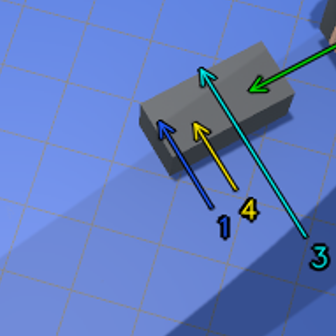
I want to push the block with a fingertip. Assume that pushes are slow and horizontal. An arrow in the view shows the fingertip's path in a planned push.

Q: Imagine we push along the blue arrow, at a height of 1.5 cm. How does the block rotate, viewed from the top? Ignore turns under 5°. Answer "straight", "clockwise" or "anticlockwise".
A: clockwise
